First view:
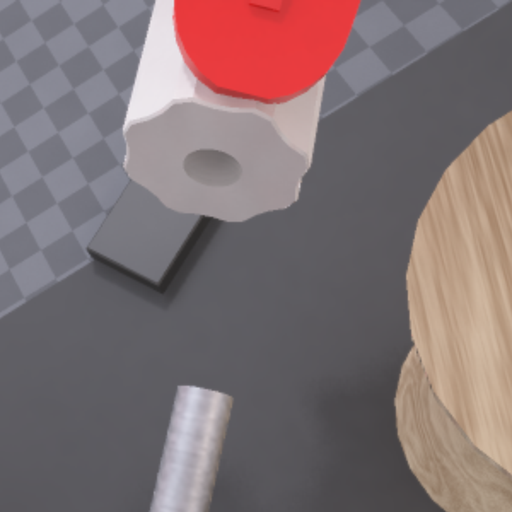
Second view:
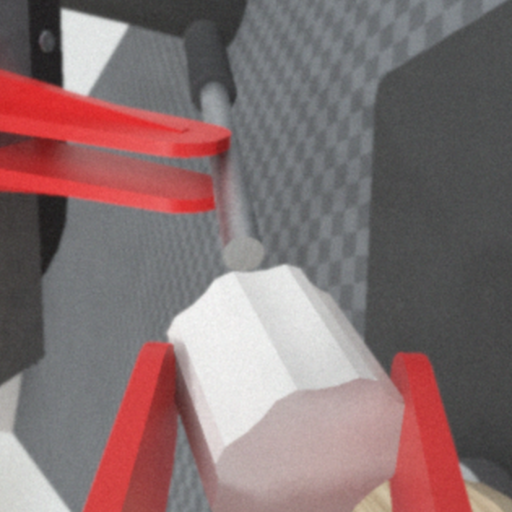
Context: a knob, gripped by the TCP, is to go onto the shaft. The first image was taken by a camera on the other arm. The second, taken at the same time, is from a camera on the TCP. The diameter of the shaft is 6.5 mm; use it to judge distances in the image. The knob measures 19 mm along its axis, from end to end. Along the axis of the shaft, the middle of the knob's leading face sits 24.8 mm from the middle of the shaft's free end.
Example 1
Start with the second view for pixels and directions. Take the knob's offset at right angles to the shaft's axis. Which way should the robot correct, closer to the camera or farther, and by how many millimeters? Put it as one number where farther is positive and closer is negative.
+5 mm

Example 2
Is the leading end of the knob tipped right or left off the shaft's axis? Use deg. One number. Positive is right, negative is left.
-12

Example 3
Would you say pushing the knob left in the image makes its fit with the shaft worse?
Yes

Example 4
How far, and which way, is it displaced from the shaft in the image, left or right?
1 mm left

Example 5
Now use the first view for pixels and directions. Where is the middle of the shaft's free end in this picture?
[205, 392]

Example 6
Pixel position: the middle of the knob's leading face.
[212, 168]

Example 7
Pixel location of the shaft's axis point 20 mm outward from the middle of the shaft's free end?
[243, 224]

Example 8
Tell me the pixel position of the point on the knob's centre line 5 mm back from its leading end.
[220, 132]

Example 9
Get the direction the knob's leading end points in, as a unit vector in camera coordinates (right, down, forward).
[-0.20, 0.94, -0.28]

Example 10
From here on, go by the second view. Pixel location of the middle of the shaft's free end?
[243, 254]

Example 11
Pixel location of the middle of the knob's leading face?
[250, 338]

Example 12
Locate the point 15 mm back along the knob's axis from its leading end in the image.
[298, 431]

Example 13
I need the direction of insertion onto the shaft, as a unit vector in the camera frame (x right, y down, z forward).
[-0.13, -0.48, 0.87]

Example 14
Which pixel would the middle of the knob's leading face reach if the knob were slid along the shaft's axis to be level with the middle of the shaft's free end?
[232, 227]

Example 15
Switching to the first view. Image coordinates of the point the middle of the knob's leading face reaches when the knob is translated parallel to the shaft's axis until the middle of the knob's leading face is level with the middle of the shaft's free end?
[164, 381]
